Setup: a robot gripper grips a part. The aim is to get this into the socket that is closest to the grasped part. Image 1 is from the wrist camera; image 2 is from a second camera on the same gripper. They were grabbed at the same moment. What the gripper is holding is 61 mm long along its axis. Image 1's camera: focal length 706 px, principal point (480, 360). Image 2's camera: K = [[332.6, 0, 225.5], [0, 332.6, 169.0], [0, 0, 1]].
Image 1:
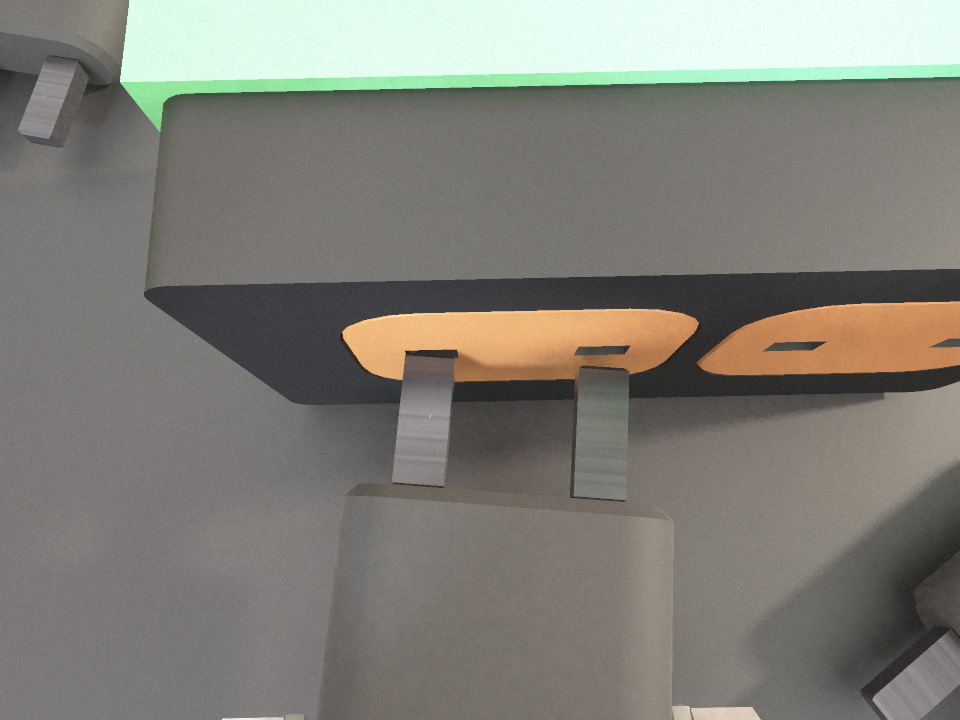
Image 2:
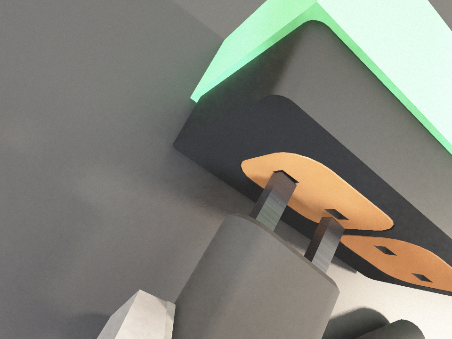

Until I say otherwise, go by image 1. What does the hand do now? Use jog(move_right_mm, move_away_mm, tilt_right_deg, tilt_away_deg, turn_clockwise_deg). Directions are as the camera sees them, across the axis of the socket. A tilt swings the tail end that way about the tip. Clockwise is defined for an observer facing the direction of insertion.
jog(0.1, 0.1, 6, 0, 0)
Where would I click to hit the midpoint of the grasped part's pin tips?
(516, 363)
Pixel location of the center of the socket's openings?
(516, 352)
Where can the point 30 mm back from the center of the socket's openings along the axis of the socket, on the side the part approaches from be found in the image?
(525, 595)
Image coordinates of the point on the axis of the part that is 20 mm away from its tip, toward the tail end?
(506, 522)
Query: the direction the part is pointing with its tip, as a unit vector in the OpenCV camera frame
[0.08, -0.97, 0.24]
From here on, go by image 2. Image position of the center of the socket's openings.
(312, 196)
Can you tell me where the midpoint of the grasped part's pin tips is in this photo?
(310, 200)
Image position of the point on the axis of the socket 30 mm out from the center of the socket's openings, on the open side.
(274, 295)
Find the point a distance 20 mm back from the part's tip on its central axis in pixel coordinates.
(280, 261)
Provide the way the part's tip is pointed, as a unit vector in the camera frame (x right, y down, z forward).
[0.50, -0.79, 0.37]
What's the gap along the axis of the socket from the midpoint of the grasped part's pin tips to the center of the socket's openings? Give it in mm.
1.5 mm
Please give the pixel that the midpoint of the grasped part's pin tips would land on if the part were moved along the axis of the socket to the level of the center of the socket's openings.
(312, 196)
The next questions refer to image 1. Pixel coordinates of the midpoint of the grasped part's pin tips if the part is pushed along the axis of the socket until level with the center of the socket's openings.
(516, 352)
